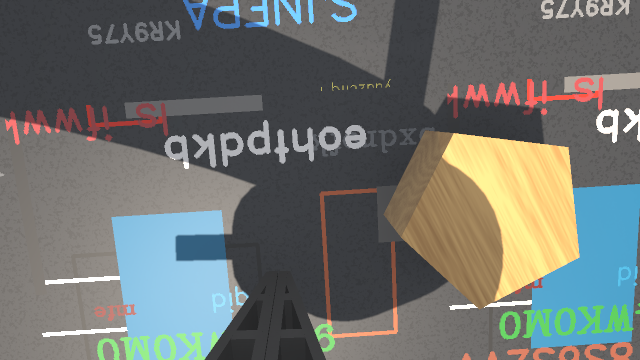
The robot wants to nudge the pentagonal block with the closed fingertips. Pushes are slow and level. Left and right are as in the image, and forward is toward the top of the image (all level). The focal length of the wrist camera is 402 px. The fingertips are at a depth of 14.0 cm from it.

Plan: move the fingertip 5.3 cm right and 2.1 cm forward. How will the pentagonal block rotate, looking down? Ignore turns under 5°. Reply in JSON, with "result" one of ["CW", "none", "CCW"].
{"result": "none"}

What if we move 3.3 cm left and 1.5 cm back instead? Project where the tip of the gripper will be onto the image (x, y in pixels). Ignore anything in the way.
[184, 326]
